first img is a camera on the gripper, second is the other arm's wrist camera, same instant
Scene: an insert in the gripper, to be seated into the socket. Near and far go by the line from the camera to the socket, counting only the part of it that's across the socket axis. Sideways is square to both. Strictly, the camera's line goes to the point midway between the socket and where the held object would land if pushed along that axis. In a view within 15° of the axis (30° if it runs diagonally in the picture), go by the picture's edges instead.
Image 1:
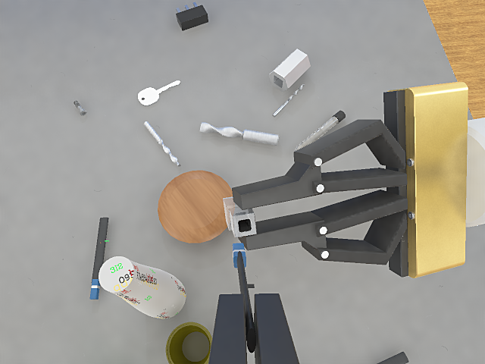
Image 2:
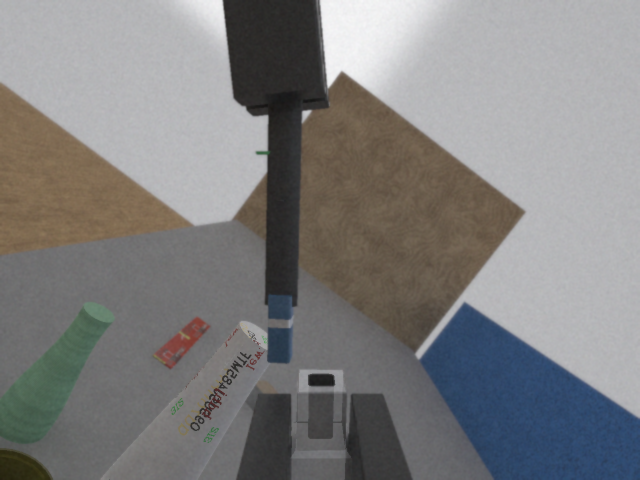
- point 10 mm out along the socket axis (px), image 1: [247, 231]
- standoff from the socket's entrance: 3 mm
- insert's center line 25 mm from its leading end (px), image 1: [241, 268]
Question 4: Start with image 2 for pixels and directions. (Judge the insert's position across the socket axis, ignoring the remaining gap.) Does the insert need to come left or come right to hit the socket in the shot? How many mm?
Right, 11 mm
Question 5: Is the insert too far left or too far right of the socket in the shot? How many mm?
Left, 11 mm
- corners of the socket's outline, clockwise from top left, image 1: [238, 221], [249, 219], [251, 230], [239, 232]
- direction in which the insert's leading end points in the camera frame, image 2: [-0.03, 0.99, 0.11]
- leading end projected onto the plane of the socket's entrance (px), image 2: [279, 370]
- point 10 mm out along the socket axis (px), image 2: [322, 343]
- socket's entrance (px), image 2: [321, 380]
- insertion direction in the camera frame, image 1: [-0.15, -0.19, 0.97]
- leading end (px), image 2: [279, 359]
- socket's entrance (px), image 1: [244, 225]
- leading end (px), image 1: [238, 248]
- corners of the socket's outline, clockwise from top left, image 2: [308, 374], [332, 374], [334, 386], [309, 386]
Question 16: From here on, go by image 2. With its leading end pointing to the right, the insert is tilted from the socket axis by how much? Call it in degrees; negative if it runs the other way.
-1
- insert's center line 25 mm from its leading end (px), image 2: [281, 266]
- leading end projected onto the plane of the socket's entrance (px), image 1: [237, 246]
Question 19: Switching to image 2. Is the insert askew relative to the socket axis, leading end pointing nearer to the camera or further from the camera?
nearer
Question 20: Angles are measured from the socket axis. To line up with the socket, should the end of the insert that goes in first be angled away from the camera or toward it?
away
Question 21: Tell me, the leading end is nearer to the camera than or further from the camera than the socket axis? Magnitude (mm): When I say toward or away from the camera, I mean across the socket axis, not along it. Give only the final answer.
5 mm further
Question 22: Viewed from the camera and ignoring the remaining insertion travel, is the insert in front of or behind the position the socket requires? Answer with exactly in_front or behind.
behind
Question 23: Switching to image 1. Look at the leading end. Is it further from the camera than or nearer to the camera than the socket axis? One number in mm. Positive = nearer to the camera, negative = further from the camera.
-9
